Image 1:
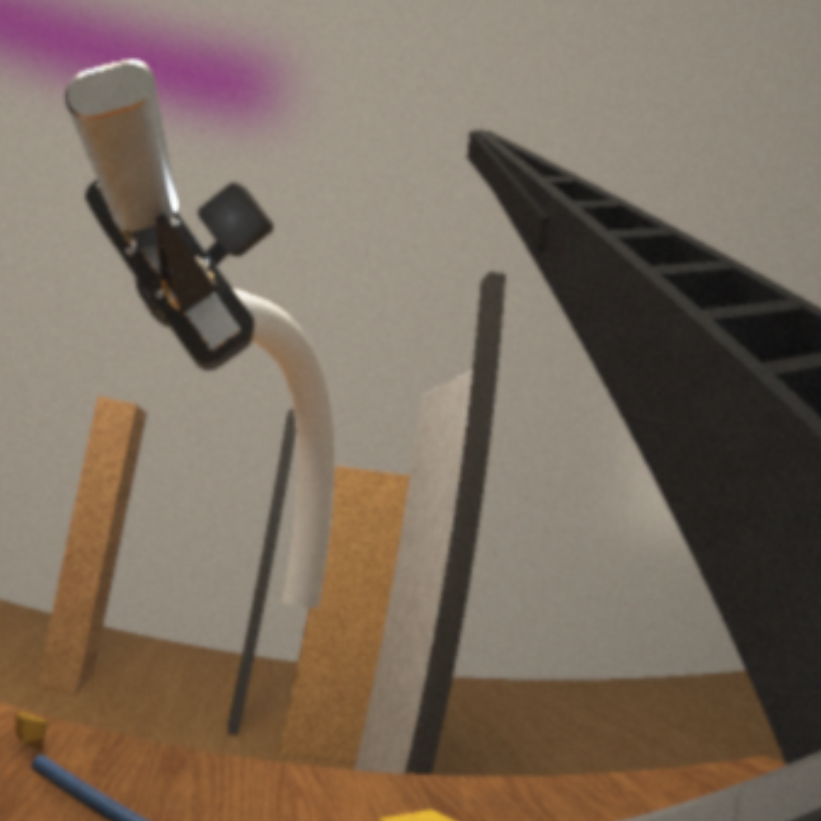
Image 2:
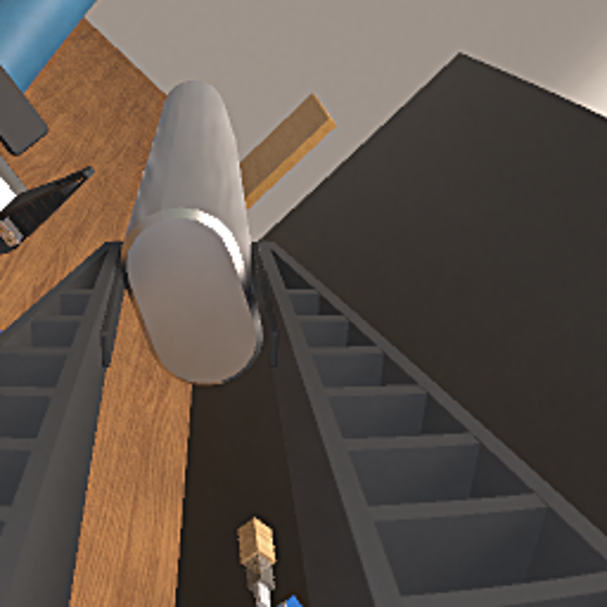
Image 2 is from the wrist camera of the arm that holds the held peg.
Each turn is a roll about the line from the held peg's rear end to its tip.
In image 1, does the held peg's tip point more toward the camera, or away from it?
Toward
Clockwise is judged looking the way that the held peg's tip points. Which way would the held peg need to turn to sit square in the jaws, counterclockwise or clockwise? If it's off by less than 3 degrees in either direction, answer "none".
Clockwise
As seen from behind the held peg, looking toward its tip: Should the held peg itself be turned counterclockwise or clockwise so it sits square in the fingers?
Clockwise
